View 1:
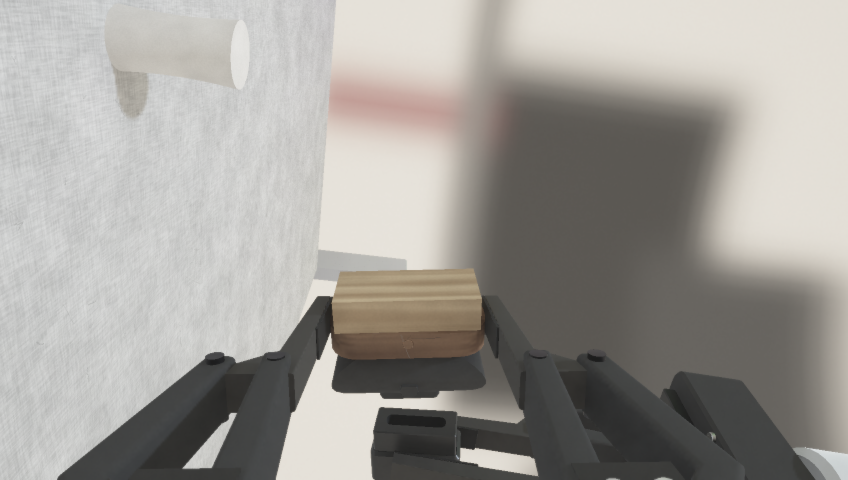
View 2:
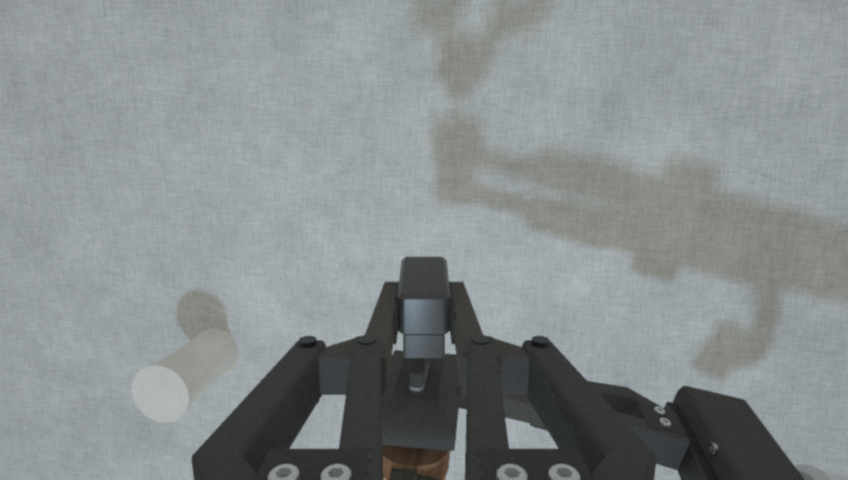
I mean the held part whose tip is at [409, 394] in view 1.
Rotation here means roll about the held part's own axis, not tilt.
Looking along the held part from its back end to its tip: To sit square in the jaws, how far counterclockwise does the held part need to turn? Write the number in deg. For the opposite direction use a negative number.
0
